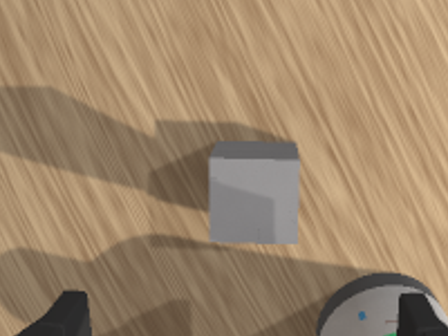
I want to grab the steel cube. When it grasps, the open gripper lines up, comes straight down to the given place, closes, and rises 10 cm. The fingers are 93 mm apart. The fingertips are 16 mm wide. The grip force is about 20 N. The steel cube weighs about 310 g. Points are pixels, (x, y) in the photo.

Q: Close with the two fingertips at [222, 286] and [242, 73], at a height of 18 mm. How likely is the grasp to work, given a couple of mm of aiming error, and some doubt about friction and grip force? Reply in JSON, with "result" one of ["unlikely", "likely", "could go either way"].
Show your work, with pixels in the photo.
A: Way in: clear.
The fingers overlap it by 16 mm from their tips.
Width at the pads: 34 mm
Once gripped, the pads press on it head-on.
Weight: about 310 g
Center of mass: [255, 190], 12 mm horizontally from the middle of where it's gripped
The pads can hold that.
Answer: {"result": "likely"}
